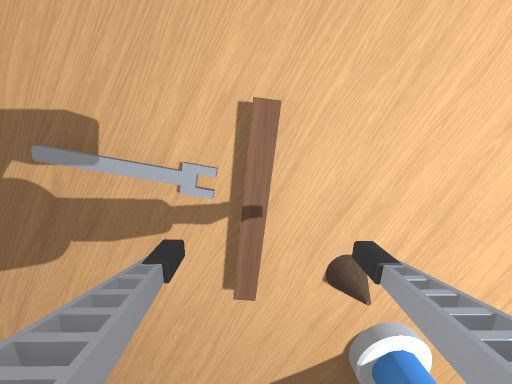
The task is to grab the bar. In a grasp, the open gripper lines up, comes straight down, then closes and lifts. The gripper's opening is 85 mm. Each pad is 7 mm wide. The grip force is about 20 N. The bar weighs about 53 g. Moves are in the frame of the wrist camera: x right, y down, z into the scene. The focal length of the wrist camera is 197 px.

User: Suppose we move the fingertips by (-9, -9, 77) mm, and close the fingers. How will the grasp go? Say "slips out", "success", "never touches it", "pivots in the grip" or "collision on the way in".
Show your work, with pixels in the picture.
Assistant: Open fingertips: (205, 213) and (300, 214)
Their height above the table: 22 mm
Way in: clear.
Between the pads: nothing. They close 2 mm short of it.
Answer: never touches it

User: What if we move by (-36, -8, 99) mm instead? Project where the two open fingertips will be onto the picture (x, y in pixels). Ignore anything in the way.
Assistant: (184, 211) and (269, 212)

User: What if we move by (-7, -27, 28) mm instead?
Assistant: (189, 193) and (320, 195)

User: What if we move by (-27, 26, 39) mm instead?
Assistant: (166, 269) and (287, 269)

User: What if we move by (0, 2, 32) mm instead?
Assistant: (202, 236) and (328, 237)

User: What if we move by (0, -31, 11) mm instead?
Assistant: (192, 186) and (342, 188)

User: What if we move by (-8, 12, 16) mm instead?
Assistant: (181, 260) and (325, 261)

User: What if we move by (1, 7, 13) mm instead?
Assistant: (194, 253) and (342, 255)

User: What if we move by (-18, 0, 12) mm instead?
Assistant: (159, 242) and (310, 243)
